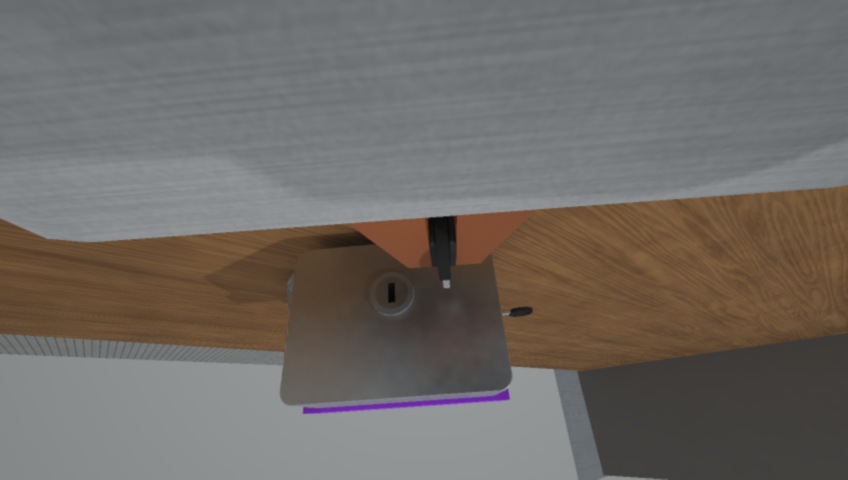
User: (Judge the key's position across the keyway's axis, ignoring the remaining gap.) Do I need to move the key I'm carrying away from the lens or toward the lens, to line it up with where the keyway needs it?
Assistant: I need to move it away from the lens.
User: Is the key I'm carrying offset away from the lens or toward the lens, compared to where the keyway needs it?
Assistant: It's offset toward the lens.
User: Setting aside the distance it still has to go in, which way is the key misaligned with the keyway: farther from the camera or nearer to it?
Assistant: Nearer
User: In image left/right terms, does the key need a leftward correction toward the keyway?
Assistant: Yes
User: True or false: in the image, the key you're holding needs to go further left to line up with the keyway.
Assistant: True
